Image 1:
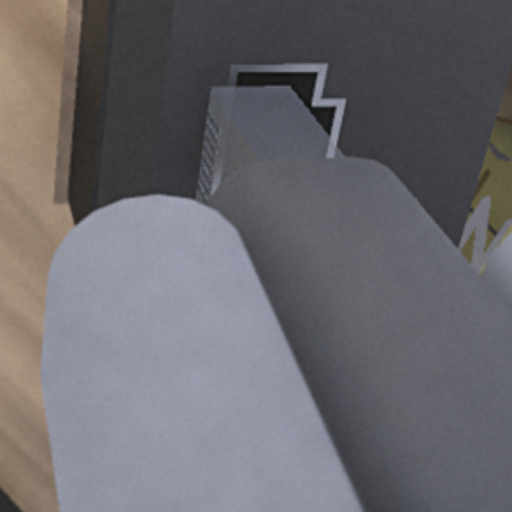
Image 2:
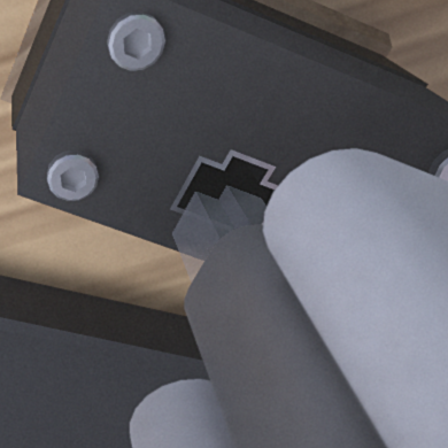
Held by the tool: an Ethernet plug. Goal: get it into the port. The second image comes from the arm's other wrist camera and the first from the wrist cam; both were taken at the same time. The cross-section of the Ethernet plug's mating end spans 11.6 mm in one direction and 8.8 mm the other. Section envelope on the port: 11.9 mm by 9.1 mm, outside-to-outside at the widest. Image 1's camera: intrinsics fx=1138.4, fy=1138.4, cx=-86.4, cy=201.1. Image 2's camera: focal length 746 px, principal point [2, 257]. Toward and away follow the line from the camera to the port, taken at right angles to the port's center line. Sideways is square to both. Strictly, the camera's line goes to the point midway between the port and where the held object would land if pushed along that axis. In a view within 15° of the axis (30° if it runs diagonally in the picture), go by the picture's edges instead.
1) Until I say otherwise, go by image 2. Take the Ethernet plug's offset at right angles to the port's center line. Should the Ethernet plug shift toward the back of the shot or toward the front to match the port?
Toward the front
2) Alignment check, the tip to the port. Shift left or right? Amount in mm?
right, 2 mm
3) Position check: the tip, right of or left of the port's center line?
left
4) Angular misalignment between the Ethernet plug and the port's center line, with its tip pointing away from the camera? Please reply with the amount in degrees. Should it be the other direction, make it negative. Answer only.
1
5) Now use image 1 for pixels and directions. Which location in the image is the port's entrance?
[266, 133]
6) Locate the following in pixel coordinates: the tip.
[239, 147]
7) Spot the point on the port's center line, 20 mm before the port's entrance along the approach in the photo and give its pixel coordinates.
[343, 259]
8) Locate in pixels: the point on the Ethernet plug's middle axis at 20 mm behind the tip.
[318, 274]
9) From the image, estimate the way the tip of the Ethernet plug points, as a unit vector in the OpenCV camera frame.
[-0.03, -0.49, 0.87]
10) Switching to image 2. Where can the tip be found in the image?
[222, 226]
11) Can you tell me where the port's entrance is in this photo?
[228, 199]
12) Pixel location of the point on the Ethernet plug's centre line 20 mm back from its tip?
[266, 309]
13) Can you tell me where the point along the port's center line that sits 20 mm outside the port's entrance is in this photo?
[275, 279]
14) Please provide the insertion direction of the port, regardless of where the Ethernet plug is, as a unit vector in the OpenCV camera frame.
[0.01, -0.51, 0.86]
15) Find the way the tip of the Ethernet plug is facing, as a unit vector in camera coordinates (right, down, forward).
[0.02, -0.49, 0.87]
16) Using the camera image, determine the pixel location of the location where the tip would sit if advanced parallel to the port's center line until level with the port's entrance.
[218, 218]
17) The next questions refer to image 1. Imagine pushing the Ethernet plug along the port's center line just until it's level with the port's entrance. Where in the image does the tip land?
[233, 134]
